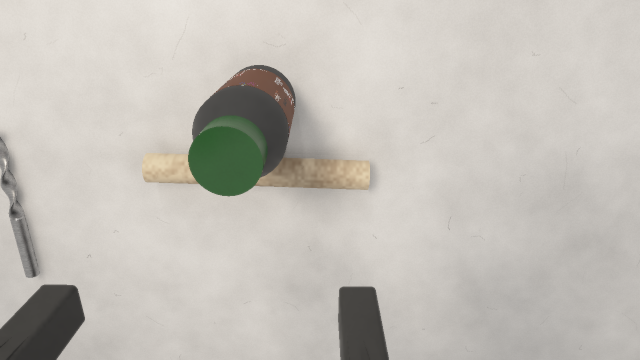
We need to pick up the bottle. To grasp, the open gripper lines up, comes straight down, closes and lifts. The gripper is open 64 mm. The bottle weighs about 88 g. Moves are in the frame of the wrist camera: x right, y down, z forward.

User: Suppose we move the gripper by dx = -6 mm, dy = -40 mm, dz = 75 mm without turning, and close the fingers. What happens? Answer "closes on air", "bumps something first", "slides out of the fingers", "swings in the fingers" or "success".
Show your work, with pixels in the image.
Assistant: Open fingertips: [165, 157] and [317, 158]
Their height above the table: 85 mm
Way in: clear.
The fingers overlap it by 20 mm from their tips.
Width at the pads: 29 mm
Once gripped, the pads press on it about 15° from head-on.
Weight: about 88 g
Center of mass: [249, 121], 5 mm horizontally from the middle of where it's gripped
The pads can hold that.
Answer: success
